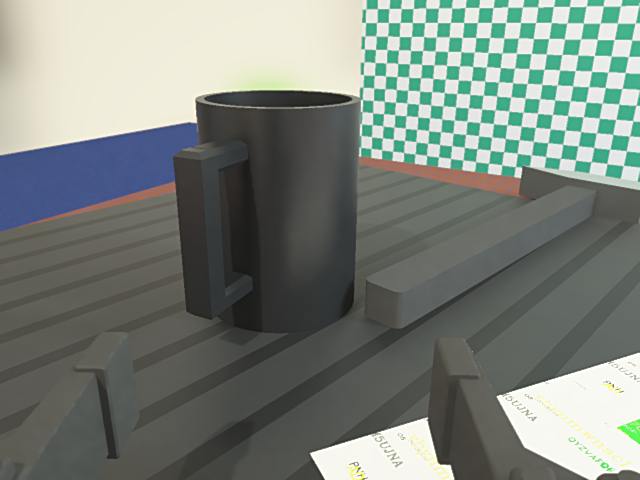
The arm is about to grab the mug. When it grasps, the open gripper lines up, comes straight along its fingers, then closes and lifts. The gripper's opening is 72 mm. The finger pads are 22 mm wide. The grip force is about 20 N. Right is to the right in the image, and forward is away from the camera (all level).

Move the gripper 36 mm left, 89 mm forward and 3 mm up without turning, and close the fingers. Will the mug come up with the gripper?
Yes

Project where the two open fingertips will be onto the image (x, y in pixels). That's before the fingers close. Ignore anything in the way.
(115, 236) and (298, 239)
